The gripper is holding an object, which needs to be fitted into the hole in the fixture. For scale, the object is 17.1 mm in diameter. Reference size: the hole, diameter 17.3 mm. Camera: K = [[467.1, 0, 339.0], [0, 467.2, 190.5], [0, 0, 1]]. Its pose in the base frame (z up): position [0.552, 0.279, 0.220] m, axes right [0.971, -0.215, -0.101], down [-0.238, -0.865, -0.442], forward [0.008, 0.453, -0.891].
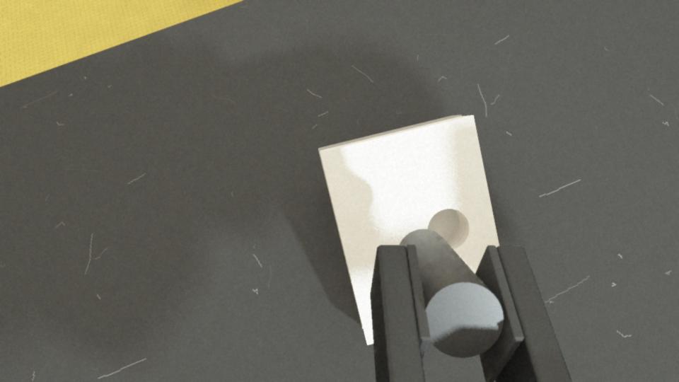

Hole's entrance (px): (448, 229)
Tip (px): (422, 254)
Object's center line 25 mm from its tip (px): (437, 277)
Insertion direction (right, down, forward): [-0.04, -0.13, 0.99]
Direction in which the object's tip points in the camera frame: [0.02, -0.13, 0.99]
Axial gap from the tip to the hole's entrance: 0.0362 m
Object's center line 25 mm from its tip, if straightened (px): (442, 277)

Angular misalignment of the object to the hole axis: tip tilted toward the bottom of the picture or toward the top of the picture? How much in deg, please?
0 degrees

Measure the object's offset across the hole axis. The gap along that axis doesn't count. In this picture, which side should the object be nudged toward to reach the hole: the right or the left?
It should be nudged toward the right.

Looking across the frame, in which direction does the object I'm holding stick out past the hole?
To the left.

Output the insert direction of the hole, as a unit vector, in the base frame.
[0.00, 0.57, -0.82]

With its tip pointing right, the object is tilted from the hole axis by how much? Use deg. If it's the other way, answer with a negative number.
3

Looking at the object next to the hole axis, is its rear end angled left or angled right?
Left

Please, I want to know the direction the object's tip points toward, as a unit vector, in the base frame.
[0.05, 0.56, -0.83]

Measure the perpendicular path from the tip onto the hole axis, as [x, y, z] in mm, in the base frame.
[18.0, -3.3, -2.3]
